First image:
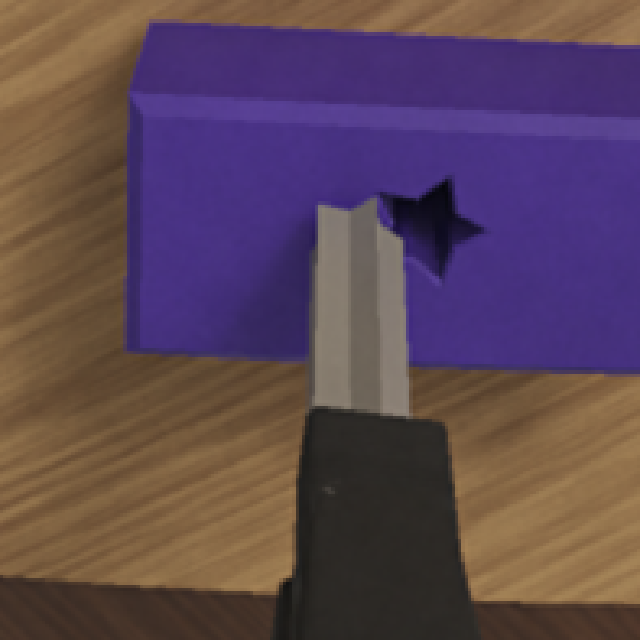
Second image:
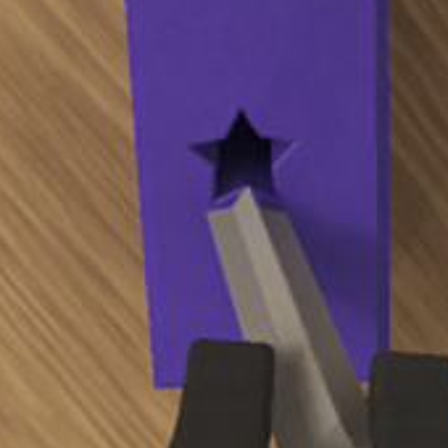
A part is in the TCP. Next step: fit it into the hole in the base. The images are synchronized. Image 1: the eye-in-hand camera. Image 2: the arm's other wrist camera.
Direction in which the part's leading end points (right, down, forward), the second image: [-0.15, -0.52, 0.84]
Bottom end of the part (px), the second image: (245, 224)
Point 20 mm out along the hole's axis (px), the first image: (434, 313)
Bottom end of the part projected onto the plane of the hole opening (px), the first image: (353, 225)

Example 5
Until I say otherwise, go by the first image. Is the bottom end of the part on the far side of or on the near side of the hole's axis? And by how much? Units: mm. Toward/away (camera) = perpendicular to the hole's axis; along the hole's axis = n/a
1.1 mm to the near side
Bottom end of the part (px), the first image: (354, 233)

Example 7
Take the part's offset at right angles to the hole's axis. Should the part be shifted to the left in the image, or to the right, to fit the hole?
It should be shifted to the right.
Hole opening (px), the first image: (426, 230)

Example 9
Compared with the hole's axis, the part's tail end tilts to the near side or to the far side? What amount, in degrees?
8 degrees to the far side
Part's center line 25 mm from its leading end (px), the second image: (273, 303)
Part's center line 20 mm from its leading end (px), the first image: (354, 339)

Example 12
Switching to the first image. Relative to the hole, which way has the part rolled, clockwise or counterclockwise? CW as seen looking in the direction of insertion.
Clockwise
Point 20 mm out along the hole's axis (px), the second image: (243, 217)
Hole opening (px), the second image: (243, 160)
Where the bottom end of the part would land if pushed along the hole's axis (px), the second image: (245, 219)

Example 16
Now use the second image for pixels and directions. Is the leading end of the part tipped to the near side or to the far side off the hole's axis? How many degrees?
1 degree to the far side

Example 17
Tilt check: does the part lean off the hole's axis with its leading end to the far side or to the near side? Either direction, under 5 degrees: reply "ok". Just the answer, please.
ok
